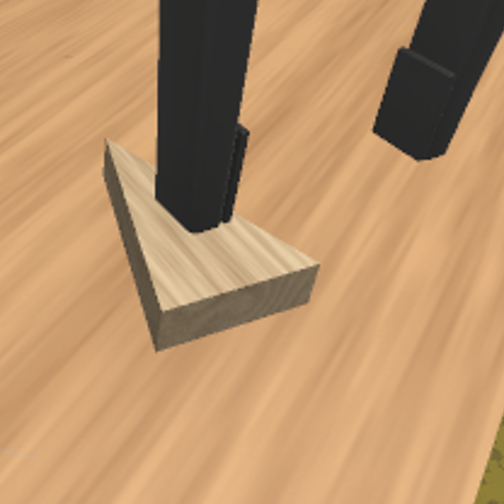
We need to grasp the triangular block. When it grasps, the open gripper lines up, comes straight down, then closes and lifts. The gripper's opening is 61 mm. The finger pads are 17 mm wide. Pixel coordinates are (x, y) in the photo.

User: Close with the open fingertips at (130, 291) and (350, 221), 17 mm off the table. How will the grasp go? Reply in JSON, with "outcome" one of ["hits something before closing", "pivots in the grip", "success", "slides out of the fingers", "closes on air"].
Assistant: {"outcome": "closes on air"}
